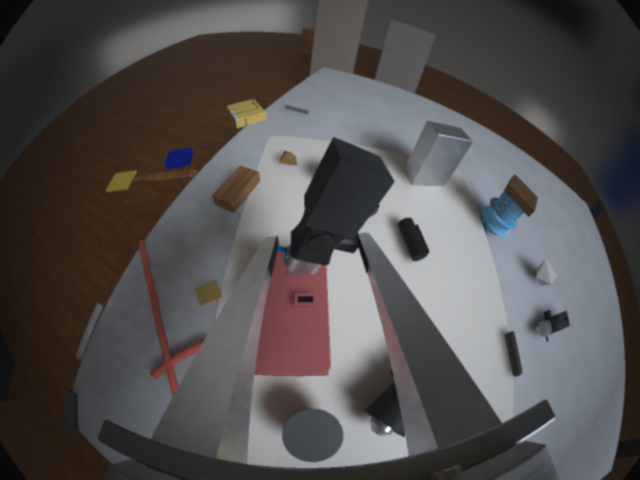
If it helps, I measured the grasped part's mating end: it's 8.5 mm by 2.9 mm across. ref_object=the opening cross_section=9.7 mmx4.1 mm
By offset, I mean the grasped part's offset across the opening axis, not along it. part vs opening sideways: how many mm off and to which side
7.8 mm, left

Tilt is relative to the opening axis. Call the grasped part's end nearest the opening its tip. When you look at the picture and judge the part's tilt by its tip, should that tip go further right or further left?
The tip should go further right.

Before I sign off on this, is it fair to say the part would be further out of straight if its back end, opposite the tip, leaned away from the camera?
Yes

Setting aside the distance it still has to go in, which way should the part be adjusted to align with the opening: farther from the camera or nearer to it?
Nearer

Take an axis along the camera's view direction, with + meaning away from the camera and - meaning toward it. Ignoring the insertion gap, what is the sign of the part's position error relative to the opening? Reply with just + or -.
+

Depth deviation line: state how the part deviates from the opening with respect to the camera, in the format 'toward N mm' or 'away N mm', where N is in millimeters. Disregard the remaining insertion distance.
away 5.5 mm
